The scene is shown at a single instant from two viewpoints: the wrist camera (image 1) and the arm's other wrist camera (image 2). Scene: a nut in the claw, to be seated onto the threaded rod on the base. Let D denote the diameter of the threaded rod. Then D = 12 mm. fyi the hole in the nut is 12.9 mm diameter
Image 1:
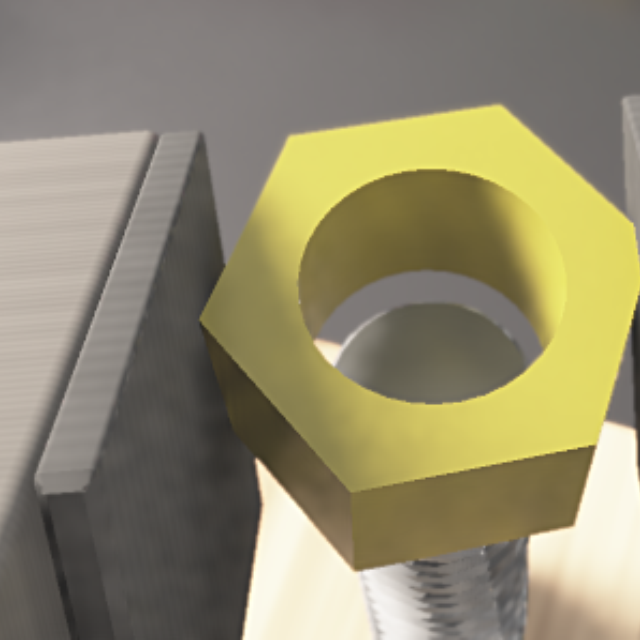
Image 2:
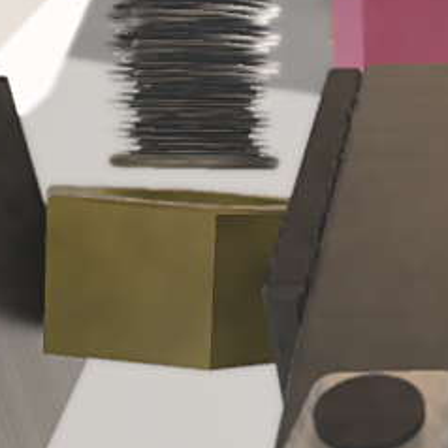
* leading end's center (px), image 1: [427, 376]
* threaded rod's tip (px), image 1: [429, 392]
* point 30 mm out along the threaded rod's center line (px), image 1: [401, 56]
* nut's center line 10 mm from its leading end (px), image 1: [432, 281]
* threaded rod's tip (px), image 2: [195, 168]
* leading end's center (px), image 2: [196, 197]
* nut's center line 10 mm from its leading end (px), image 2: [190, 338]
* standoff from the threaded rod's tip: 2.0 mm
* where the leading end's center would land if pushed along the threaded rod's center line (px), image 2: [195, 168]
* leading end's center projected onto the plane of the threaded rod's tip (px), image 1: [429, 392]
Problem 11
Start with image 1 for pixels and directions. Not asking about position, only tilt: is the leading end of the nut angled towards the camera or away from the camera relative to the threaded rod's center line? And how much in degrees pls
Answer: towards, 1°
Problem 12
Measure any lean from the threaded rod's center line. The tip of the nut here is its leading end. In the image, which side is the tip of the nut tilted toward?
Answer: Left
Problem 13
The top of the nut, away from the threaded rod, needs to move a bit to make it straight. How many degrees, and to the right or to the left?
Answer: 3° to the left
